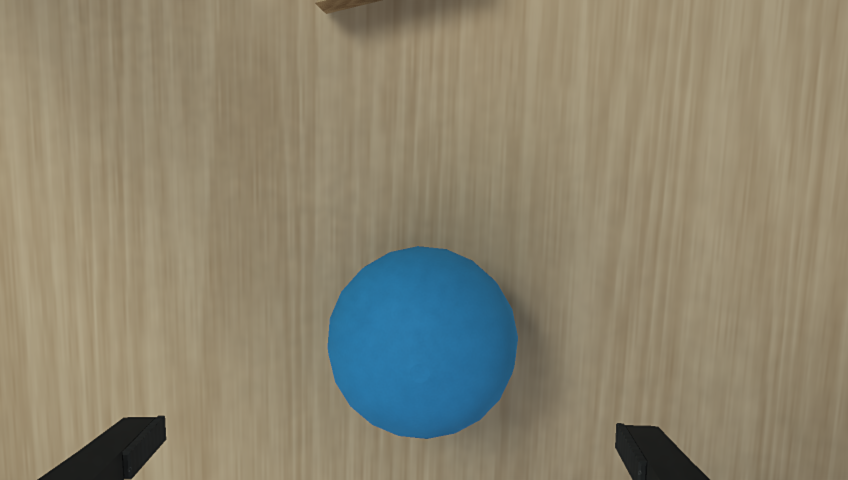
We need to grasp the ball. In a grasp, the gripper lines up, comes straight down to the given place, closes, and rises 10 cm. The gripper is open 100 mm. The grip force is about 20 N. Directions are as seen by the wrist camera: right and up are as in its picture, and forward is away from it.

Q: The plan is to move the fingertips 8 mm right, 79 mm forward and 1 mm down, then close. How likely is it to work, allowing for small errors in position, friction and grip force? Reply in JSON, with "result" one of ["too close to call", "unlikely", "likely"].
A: {"result": "unlikely"}
